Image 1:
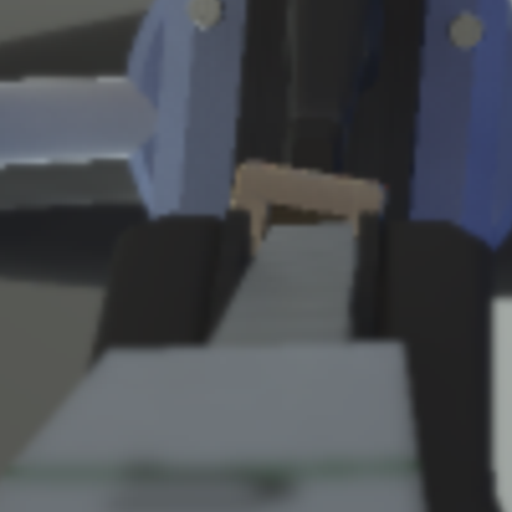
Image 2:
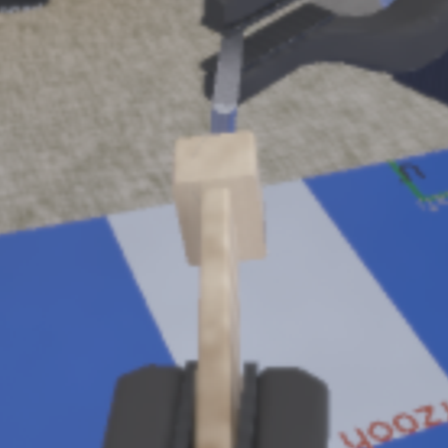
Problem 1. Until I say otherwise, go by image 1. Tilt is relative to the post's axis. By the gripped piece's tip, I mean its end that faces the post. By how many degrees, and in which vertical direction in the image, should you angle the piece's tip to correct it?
3° down
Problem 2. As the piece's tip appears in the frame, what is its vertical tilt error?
Tip tilted up
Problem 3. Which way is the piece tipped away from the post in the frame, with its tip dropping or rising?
rising
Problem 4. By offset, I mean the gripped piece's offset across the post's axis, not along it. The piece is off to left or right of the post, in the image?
Left
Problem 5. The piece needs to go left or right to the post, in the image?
Right
